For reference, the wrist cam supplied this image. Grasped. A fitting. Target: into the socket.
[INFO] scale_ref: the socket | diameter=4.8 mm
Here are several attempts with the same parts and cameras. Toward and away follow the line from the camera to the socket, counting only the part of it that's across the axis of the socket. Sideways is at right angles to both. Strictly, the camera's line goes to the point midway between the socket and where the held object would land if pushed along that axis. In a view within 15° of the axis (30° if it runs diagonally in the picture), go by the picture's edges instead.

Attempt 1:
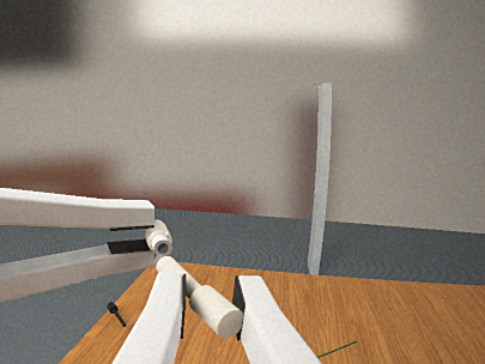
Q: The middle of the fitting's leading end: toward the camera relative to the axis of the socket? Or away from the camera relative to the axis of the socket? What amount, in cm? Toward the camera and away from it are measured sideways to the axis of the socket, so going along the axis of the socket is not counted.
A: toward, 0.15 cm
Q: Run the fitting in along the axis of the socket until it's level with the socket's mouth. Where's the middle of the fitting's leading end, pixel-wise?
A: (154, 248)

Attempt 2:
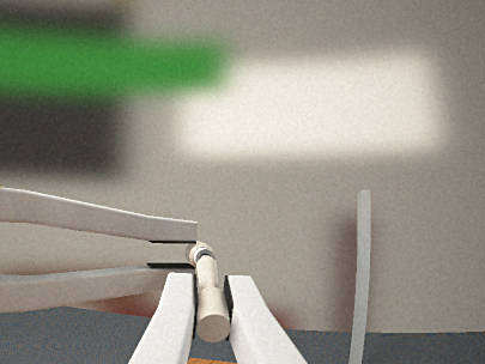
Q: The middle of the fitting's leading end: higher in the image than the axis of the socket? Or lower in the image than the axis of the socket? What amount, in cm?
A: lower, 0.01 cm
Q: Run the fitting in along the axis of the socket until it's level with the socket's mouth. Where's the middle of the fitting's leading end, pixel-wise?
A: (205, 259)

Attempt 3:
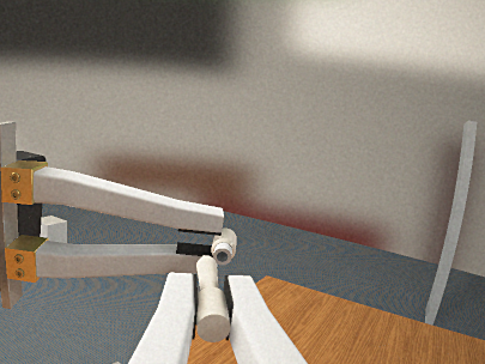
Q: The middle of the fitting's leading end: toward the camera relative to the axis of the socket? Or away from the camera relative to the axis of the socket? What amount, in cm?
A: toward, 0.17 cm
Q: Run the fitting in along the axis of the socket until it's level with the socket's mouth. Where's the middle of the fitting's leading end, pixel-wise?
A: (208, 250)

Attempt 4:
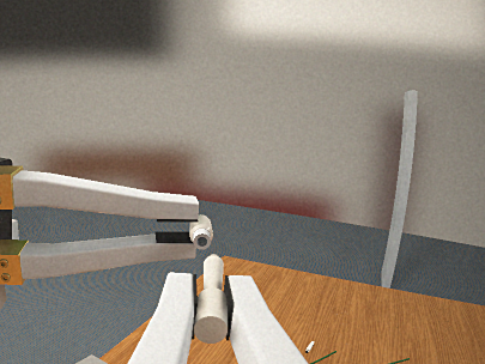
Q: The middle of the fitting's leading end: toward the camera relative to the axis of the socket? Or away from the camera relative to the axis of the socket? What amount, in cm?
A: toward, 0.17 cm
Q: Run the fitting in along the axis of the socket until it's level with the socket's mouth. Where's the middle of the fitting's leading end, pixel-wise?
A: (210, 237)

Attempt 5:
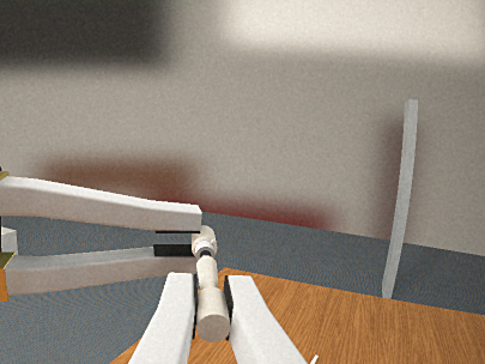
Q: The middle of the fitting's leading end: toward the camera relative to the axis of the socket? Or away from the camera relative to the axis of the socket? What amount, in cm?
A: 0.00 cm
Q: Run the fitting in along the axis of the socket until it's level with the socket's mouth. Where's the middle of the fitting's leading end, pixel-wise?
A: (205, 255)

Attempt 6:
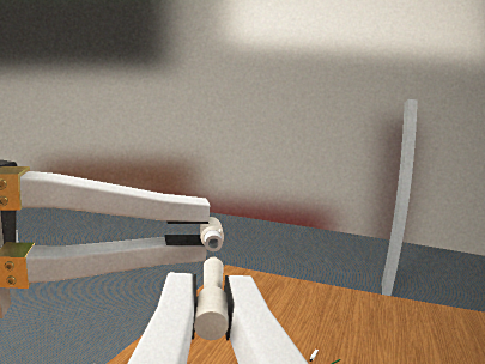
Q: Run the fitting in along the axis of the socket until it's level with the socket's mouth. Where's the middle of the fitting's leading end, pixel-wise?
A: (210, 243)

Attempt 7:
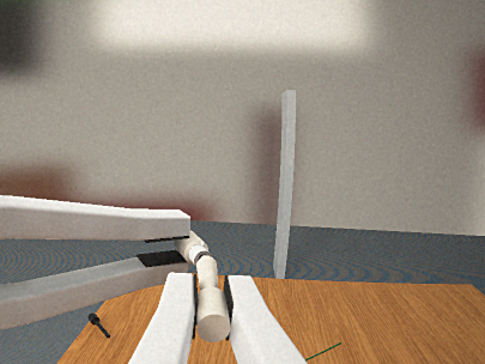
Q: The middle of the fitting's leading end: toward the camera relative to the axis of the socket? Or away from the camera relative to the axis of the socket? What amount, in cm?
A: toward, 0.07 cm
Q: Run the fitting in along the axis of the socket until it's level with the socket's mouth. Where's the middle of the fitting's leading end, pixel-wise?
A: (203, 257)

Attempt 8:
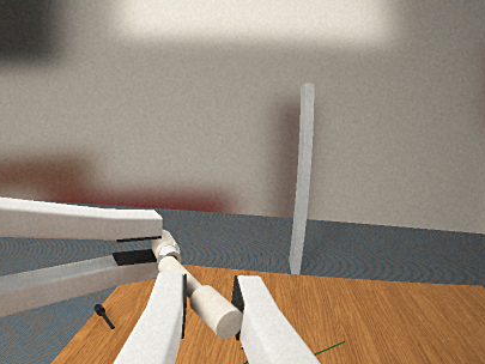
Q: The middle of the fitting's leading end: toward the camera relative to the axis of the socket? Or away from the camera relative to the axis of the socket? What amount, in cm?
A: toward, 0.60 cm
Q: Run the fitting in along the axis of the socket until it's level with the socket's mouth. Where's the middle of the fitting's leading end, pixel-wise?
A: (158, 253)
